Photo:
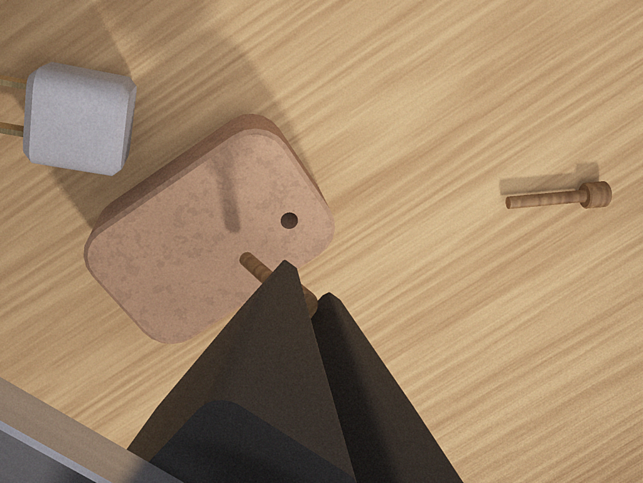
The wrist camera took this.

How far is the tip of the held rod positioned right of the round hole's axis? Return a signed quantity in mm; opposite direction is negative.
-14
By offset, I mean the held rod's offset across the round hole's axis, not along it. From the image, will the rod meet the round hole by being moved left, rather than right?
No
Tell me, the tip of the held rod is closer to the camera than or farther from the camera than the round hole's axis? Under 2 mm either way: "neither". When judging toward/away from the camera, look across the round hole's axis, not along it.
farther
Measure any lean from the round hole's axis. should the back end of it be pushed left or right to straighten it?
left
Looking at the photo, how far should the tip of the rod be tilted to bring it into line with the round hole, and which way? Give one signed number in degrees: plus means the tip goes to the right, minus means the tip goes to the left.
19.9°
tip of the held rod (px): (246, 259)
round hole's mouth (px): (289, 220)
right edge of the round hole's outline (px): (297, 219)
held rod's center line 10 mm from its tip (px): (260, 271)
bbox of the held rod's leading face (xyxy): [239, 252, 253, 266]
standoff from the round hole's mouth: 7 mm
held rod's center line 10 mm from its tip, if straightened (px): (247, 273)
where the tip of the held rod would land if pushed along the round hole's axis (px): (245, 249)
